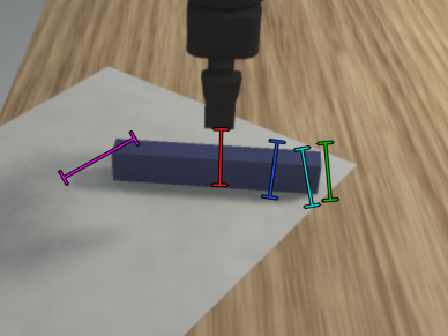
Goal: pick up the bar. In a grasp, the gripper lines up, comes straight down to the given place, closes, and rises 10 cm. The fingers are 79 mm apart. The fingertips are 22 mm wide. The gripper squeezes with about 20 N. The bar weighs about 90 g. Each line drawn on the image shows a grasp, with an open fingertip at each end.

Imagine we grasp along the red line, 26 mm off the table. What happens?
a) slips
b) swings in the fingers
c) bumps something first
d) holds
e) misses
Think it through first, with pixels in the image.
Open fingertips: [219, 185] and [221, 129]
Way in: clear.
The fingers overlap it by 2 mm from their tips.
They meet a corner or a slope.
That's too steep for friction to hold.
Answer: a
